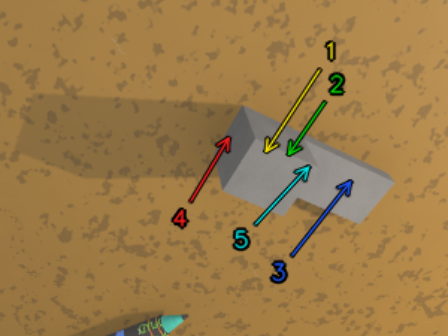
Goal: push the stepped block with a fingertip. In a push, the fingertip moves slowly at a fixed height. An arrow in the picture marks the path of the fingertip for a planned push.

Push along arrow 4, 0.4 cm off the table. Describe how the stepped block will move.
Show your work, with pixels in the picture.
The push goes from (190, 201) to (228, 138).
In the picture, it goes mostly up.
The center of mass is at (284, 166). Projected to the push's height, it's at (279, 155).
The push's line passes left of the center of mass.
Pushing up, left of the center of mass, turns it clockwise.
Answer: It slides, and turns clockwise by about 25° (seen from above).
